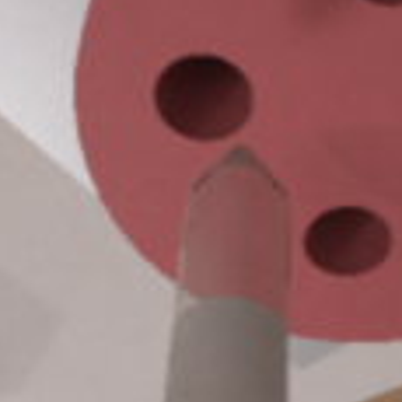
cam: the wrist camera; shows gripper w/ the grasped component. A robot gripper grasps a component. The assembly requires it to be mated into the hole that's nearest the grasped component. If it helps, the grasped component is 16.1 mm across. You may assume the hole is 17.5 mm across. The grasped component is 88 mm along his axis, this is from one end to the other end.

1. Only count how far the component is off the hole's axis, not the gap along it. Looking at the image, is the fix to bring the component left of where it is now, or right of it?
The fix is to bring it left.
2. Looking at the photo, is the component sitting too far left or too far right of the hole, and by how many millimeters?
Too far right, 7.1 mm
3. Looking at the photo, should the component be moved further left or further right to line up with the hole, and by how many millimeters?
Further left, 7.1 mm
